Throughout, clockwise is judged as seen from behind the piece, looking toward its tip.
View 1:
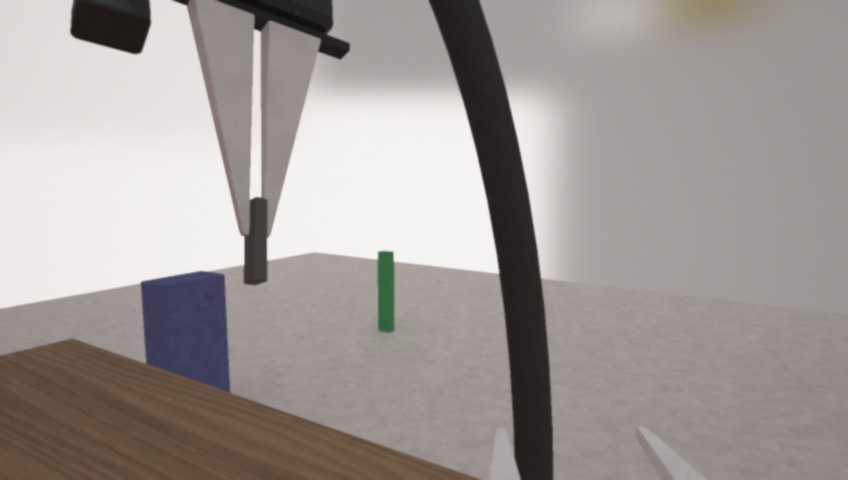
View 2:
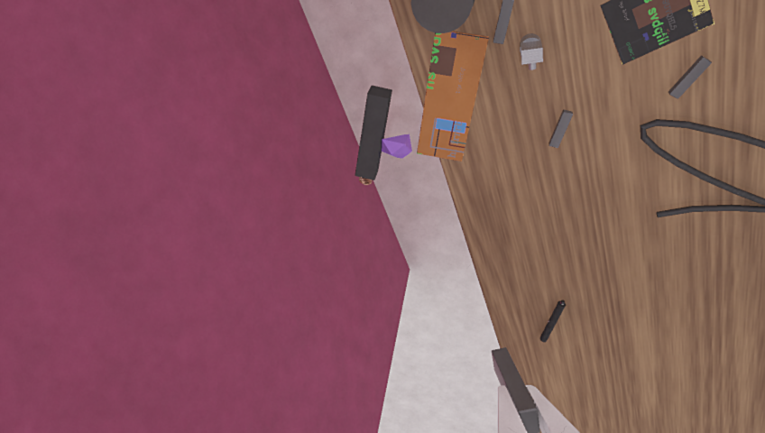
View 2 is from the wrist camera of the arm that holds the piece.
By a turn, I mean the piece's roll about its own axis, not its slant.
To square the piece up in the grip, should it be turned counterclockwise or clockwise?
Clockwise
